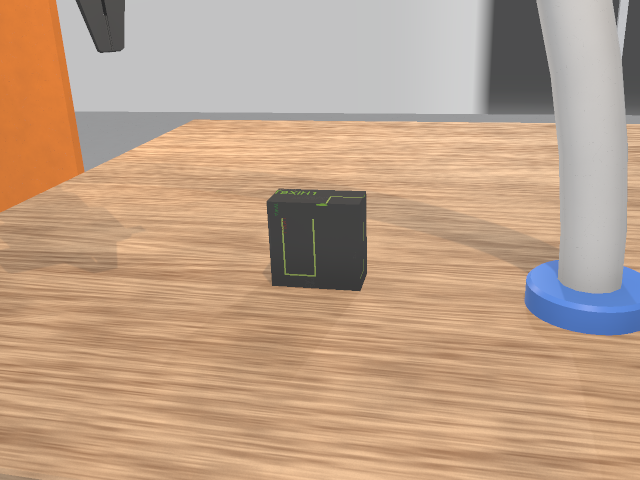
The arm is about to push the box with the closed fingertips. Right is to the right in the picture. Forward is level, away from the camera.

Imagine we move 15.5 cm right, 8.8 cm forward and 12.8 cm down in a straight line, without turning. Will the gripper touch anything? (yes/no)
no
